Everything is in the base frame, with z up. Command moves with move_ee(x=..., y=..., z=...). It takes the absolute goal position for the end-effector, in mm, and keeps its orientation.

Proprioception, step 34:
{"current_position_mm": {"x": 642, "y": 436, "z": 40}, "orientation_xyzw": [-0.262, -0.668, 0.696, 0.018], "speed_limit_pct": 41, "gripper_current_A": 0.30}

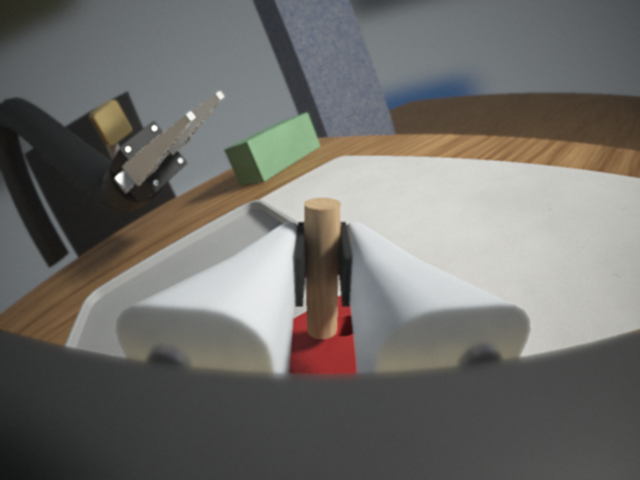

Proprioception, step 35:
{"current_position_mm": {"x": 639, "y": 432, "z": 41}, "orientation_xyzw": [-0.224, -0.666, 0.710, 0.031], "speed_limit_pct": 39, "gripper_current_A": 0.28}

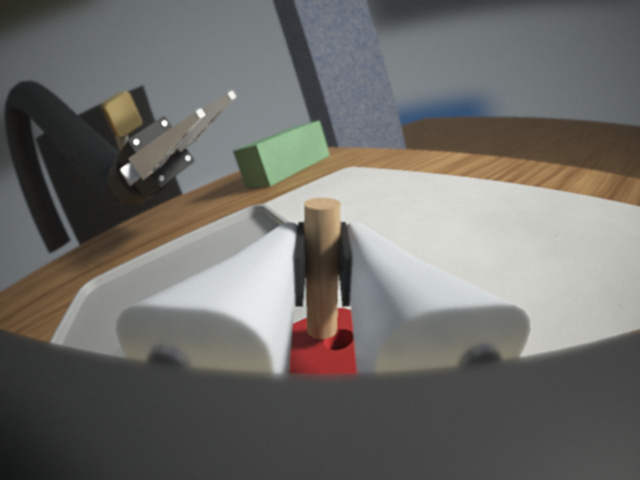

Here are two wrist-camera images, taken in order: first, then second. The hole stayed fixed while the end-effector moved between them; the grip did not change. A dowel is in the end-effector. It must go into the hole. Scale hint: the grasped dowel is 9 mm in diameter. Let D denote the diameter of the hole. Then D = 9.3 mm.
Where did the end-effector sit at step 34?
{"x": 642, "y": 436, "z": 40}
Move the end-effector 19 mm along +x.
move_ee(x=658, y=432, z=41)
